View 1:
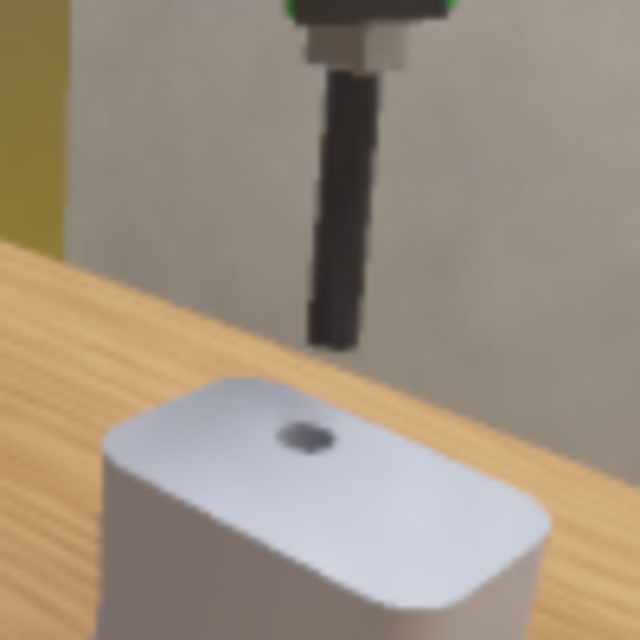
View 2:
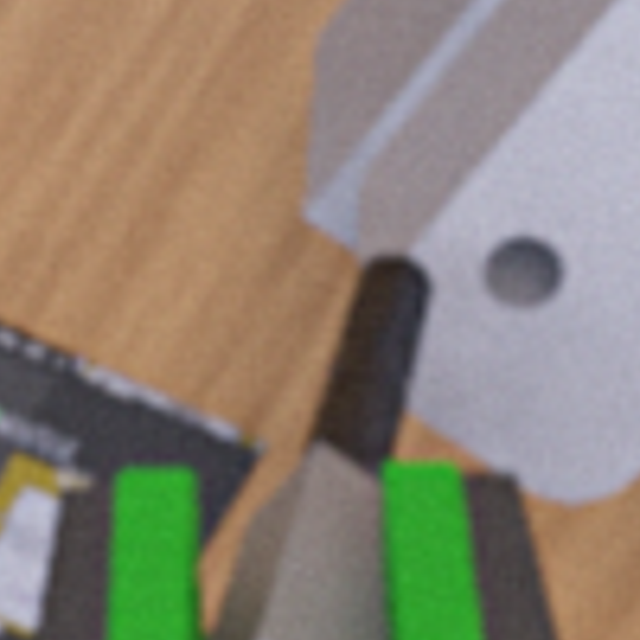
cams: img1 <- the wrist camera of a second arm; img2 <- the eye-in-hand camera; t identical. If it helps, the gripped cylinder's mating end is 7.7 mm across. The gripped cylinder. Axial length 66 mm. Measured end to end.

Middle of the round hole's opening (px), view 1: [305, 438]
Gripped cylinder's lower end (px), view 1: [332, 342]
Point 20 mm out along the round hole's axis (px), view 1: [320, 305]
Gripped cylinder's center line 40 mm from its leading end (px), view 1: [354, 63]
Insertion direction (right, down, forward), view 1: [-0.05, 0.86, 0.51]
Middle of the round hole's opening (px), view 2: [523, 272]
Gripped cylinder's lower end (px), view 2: [394, 287]
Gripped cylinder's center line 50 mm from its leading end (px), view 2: [312, 590]
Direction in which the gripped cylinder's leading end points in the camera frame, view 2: [0.18, -0.60, 0.78]
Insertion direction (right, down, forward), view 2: [0.05, -0.59, 0.81]
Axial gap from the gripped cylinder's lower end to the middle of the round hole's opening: 8.7 mm
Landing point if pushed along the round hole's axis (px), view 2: [393, 249]
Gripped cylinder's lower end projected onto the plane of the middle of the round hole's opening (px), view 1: [325, 396]

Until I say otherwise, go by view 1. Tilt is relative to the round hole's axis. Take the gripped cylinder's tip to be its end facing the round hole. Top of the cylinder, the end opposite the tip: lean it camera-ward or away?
Camera-ward

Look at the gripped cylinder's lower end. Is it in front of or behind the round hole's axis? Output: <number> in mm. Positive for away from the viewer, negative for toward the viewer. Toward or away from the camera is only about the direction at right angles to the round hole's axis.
13.2

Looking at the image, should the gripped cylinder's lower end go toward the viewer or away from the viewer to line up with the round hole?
Toward
